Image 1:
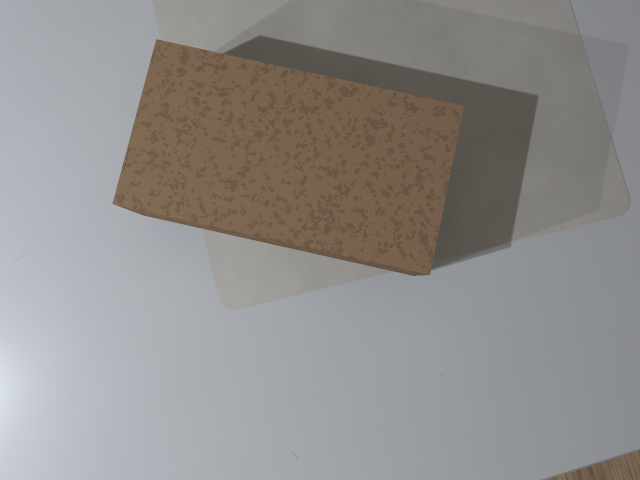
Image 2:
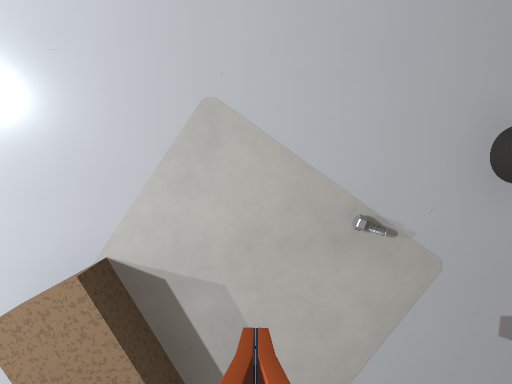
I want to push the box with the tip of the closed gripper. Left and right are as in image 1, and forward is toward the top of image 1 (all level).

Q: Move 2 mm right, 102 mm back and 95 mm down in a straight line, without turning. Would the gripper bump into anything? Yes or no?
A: No
